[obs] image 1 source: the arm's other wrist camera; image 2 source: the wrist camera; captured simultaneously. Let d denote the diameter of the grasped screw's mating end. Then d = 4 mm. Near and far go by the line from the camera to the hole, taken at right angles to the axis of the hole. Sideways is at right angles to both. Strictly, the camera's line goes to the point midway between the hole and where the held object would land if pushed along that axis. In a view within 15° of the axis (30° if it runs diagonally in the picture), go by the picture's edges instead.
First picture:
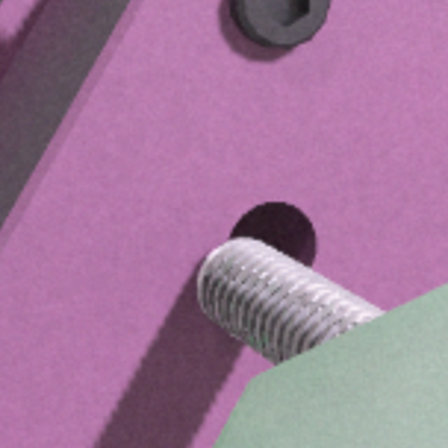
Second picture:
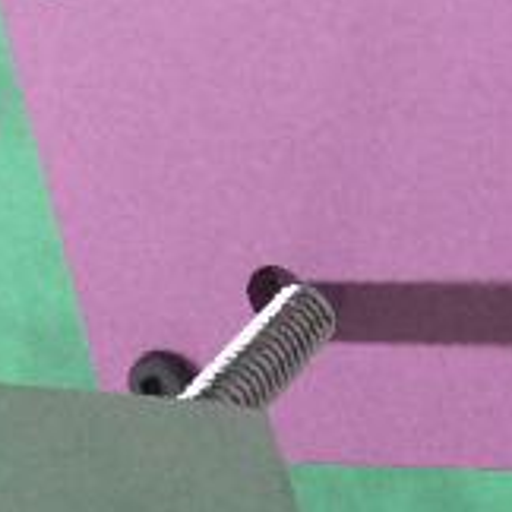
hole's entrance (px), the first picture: (272, 249)
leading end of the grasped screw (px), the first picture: (236, 281)
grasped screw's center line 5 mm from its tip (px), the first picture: (283, 310)
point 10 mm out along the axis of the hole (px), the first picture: (366, 296)
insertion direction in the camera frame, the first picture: [-0.47, -0.01, 0.88]
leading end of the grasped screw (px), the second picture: (307, 313)
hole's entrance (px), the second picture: (278, 298)
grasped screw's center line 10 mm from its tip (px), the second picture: (235, 391)
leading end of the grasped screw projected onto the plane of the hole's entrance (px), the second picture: (309, 311)
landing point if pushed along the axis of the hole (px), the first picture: (234, 280)

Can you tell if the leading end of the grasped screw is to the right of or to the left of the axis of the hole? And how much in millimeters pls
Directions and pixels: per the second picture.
right, 1.9 mm

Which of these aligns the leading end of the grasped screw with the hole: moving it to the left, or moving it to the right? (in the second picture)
left

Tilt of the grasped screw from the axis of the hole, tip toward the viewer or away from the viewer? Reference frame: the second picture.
away

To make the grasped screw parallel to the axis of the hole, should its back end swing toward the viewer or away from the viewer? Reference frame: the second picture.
away

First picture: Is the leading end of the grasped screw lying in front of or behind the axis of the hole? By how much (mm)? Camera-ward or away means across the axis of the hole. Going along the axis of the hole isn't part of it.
in front, 0.9 mm

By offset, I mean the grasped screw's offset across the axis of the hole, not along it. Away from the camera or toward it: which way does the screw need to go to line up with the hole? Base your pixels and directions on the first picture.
away
